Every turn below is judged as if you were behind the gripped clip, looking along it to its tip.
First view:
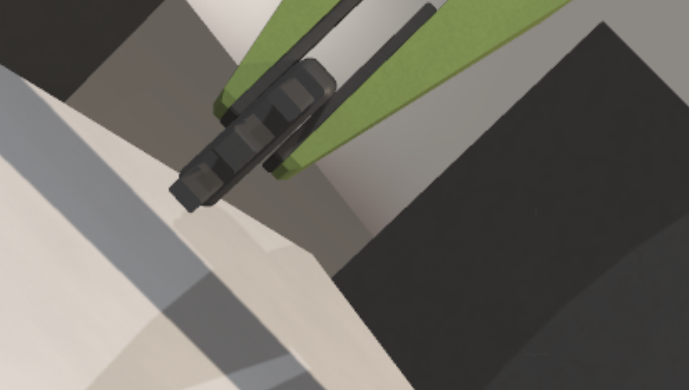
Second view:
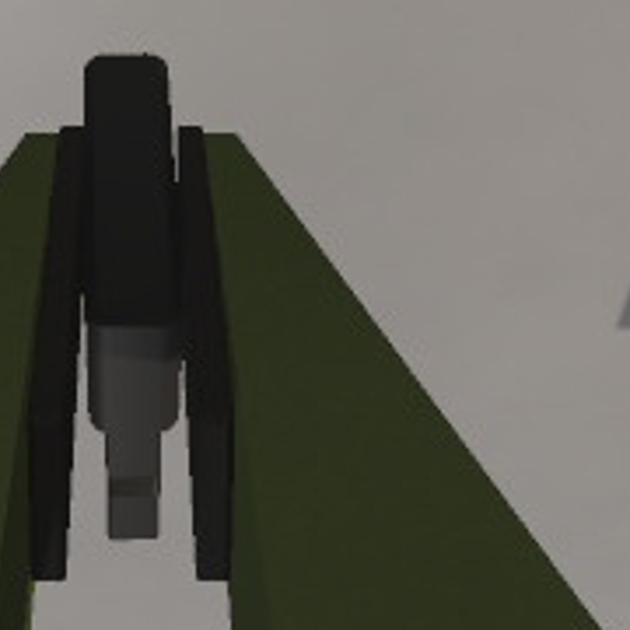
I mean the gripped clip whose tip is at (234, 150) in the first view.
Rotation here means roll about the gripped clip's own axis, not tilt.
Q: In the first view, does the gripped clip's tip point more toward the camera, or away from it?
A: toward
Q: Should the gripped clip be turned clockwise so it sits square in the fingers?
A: yes
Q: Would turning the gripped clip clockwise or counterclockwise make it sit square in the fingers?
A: clockwise
